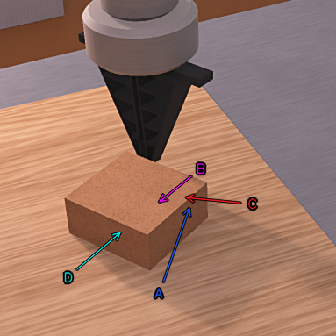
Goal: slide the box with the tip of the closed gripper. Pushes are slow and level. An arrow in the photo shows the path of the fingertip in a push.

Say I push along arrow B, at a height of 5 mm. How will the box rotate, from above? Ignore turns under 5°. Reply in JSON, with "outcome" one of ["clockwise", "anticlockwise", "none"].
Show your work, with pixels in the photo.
The push goes from [191, 176] to [159, 201].
In the photo, it goes mostly left.
The center of mass is at [137, 207]. Projected to the push's height, it's at [138, 218].
The push's line passes through the center of mass.
Pushing left, through the center of mass, slides it with almost no turn.
Answer: {"outcome": "none"}
